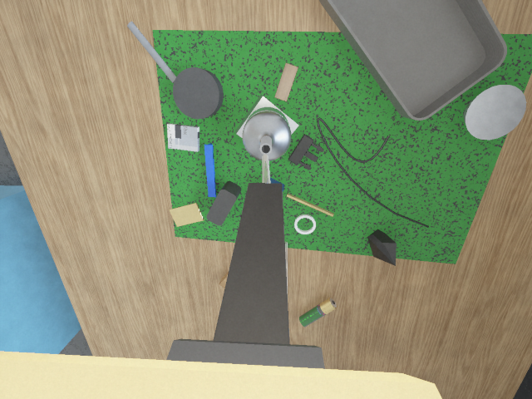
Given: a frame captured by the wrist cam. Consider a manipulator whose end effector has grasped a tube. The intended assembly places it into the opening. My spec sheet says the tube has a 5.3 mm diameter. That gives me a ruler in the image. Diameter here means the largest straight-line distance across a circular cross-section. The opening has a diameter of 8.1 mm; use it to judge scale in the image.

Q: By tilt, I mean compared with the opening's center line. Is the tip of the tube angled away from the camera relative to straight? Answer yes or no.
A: yes

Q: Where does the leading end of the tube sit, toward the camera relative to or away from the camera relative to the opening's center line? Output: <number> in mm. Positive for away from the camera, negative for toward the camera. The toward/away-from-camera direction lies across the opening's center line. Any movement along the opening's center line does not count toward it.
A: 0.4

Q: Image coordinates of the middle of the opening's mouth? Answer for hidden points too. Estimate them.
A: [265, 149]

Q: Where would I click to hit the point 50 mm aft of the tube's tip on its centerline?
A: [266, 174]

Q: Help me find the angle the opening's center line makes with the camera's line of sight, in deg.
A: 16 degrees

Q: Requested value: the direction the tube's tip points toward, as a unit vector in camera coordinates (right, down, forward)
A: [0.01, -0.39, 0.92]

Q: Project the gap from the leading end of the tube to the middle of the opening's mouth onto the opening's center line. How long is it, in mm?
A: Can't tell exactly at this size: probably 18 to 44 mm. A closer look would settle it.

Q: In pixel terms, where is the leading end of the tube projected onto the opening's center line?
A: [265, 156]

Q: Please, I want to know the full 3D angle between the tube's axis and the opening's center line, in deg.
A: 4 degrees
